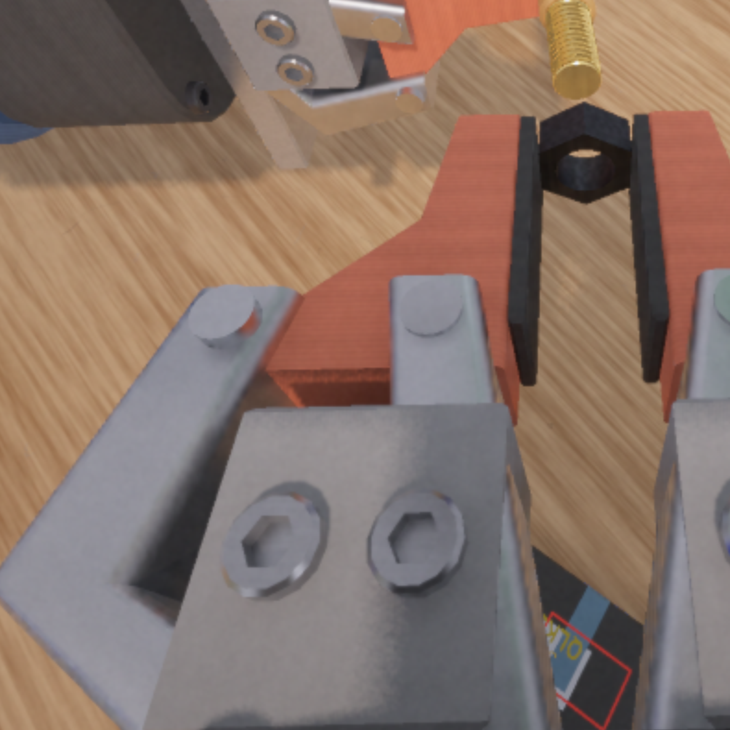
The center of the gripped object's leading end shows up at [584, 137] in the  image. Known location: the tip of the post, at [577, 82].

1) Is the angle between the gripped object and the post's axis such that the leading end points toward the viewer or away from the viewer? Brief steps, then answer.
If it were straight, the gripped object would be seen about 47° from end-on
It's seen about 45° from end-on
Its rear end leans 47 - 45 = 2° toward the viewer, so its leading end points away from the viewer
Answer: Away

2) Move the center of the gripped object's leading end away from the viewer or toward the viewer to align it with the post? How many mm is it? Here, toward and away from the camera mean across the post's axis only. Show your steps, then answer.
Leading end at [584, 137], post at [577, 82]
Gap along the axis ≈ 7.7 mm
Pushed straight on, it lands at [578, 89]
Its miss has a component of 7.3 px away from the viewer
Scale that way ≈ 6.4 px/mm
Offset = 7.3 / 6.4 = 1.1 mm
Answer: Toward, 1.1 mm

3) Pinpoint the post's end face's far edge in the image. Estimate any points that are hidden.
[580, 100]

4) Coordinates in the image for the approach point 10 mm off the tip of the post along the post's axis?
[586, 145]

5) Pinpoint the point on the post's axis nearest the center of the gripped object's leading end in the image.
[584, 130]

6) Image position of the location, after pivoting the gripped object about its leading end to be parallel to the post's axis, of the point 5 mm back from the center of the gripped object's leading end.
[589, 171]
